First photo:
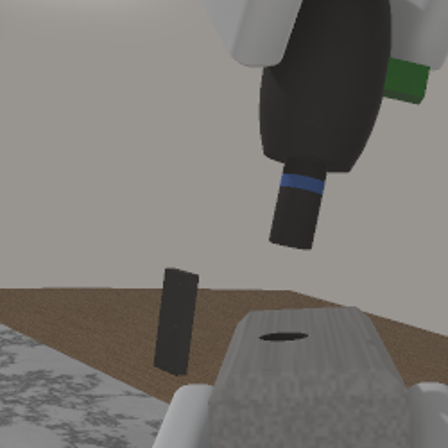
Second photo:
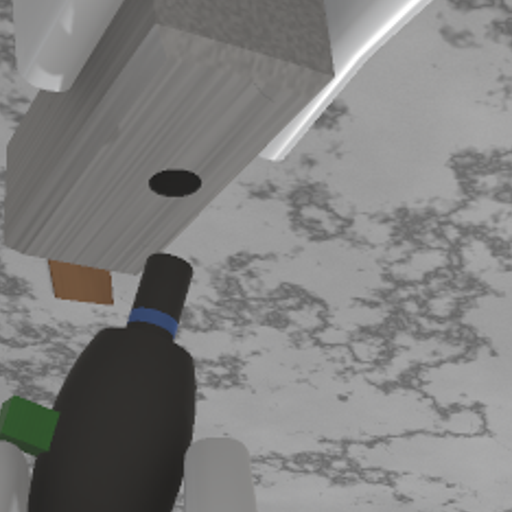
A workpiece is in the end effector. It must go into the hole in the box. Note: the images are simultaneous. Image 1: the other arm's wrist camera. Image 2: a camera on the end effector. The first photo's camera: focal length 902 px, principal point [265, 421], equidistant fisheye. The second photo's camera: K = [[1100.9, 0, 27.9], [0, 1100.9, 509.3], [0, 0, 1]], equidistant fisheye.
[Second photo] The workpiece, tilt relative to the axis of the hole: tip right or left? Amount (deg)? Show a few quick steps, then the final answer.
Tip at [170, 264]
20 mm back along its center line: [113, 454]
If it were straight, that would be at [174, 460]
The difference has a component of 61.3 px left
At about 10.95 px/mm, that's 61.3 / 10.95 = 5.6 mm
Its back end leans asin(5.6 / 20) = 16° that way, so its tip points right
Answer: right, 16°
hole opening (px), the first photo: [283, 336]
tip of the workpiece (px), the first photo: [289, 245]
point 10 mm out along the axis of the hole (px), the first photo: [279, 246]
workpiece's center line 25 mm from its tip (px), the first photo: [334, 28]
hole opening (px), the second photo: [175, 183]
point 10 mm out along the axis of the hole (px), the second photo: [178, 269]
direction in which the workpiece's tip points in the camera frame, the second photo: [0.30, -0.93, 0.19]
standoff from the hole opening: 10.0 mm
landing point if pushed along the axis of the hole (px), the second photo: [167, 177]
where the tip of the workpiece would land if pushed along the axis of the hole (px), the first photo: [294, 337]
